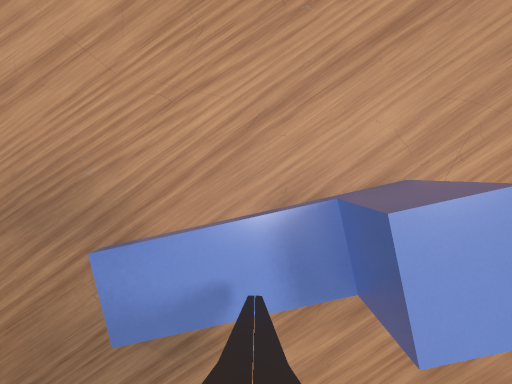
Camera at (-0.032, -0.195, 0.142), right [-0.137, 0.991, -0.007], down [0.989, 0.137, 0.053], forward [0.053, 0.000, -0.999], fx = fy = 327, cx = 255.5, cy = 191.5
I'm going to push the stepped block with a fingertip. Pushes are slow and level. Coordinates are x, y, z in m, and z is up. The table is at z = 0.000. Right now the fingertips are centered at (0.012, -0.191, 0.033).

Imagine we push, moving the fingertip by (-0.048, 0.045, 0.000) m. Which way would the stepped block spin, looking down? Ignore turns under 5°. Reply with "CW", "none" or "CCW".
CW

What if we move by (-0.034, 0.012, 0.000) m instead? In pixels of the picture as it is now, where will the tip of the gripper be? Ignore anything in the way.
(304, 211)

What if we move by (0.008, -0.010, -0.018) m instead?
(228, 303)

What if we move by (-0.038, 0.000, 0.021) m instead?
(272, 201)

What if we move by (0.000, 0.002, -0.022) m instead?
(260, 285)
